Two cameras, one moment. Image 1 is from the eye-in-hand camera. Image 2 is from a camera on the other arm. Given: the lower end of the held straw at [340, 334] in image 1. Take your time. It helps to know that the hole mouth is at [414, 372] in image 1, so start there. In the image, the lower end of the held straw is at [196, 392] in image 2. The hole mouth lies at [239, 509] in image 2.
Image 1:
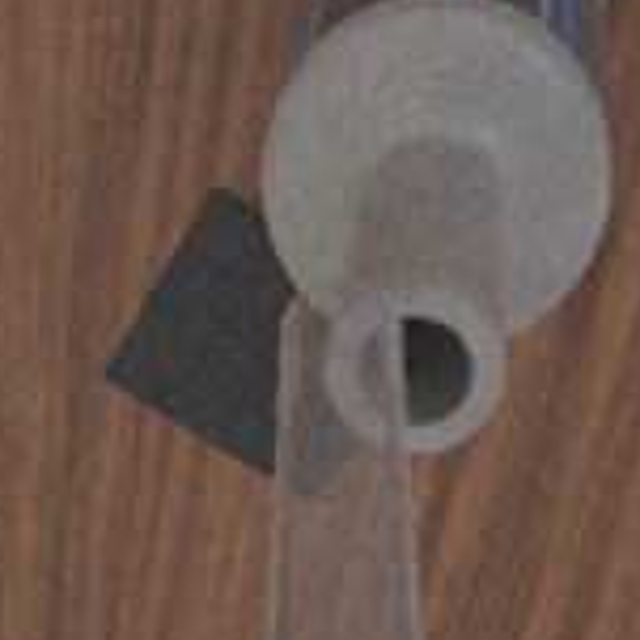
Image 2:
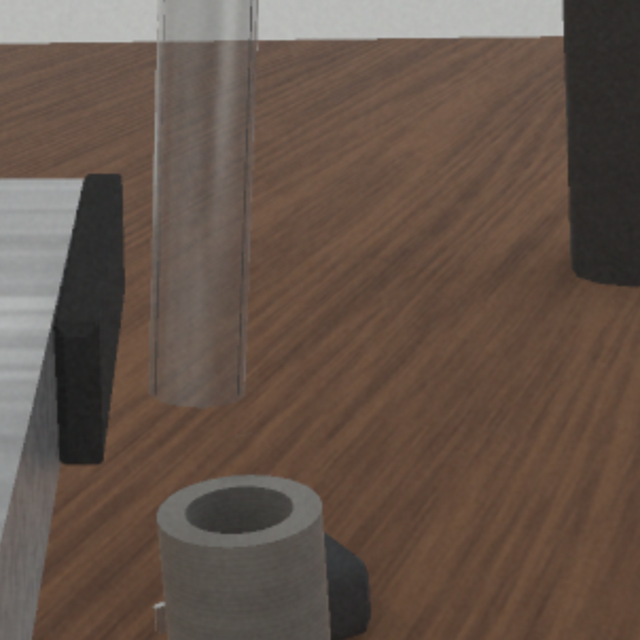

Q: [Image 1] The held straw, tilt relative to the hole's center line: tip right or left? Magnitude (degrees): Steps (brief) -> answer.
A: Tip at [340, 334]
30 mm back along its center line: [342, 504]
If it were straight, that would be at [306, 533]
The difference has a component of 31.8 px right
At about 13.51 px/mm, that's 31.8 / 13.51 = 2.4 mm
Its back end leans asin(2.4 / 30) = 5° that way, so its tip points left
Answer: Left, 5 degrees
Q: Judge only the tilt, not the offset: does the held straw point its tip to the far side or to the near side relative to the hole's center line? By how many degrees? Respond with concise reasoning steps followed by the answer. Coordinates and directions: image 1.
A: If it were straight, the held straw would be seen about 28° from end-on
It's seen about 23° from end-on
Its back end leans 28 - 23 = 5° to the near side, so its tip points to the far side
Answer: Far side, 5 degrees
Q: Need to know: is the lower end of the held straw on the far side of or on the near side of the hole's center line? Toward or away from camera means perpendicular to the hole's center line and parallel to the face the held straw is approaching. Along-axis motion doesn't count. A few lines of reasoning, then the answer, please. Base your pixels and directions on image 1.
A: Image 1: tip at [340, 334], hole at [414, 372]
Image 2: tip at [196, 392], hole at [239, 509]
Let g be the gap along the axis, d the offset away from image 1's camera, and s the offset to the right in image 1
s ≈ -7.0 mm
In image 1 it looks -2.5 mm out along the axis: 0.48 g + 0.87 d + 0.04 s = -2.5
In image 2 it looks 12.3 mm out along the axis: 0.91 g - 0.39 d - 0.16 s = 12.3
Solving: g = 9.1 mm, d = -7.5 mm
Answer: Near side
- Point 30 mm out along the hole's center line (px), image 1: [393, 561]
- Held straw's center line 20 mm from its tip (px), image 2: [202, 205]
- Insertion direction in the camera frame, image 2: [0.07, 0.98, 0.21]
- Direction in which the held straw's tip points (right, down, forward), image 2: [-0.03, 0.99, 0.15]
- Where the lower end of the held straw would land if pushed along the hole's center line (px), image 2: [203, 473]
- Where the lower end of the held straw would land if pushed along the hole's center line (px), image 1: [349, 283]
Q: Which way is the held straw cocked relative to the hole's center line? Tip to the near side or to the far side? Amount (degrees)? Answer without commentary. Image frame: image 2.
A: Near side, 3 degrees
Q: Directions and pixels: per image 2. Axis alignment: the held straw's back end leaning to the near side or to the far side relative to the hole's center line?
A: Far side
